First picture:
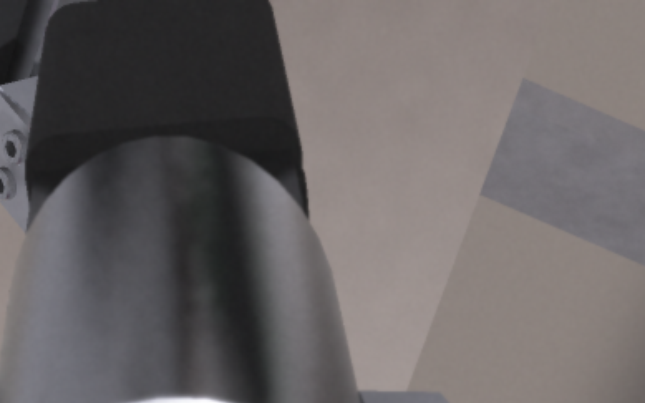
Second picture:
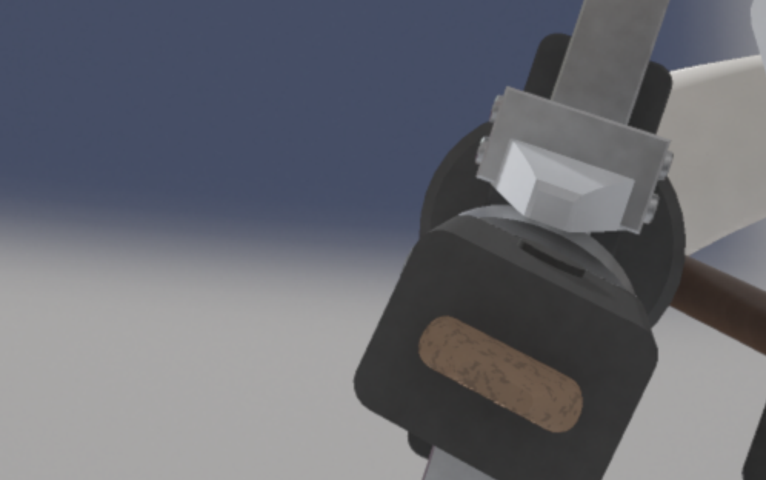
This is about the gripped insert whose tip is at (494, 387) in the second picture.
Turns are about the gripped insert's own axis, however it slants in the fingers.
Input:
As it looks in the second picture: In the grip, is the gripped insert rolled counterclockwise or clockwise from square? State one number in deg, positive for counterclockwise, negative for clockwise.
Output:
-6

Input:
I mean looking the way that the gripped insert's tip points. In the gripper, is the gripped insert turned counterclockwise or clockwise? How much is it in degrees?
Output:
Counterclockwise, 6°

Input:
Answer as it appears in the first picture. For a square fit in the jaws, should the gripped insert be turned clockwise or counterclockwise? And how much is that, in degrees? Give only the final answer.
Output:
Clockwise, 6°

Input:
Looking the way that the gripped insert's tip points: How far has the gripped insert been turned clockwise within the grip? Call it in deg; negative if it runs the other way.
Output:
-6

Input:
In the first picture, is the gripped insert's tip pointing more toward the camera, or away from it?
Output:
Away
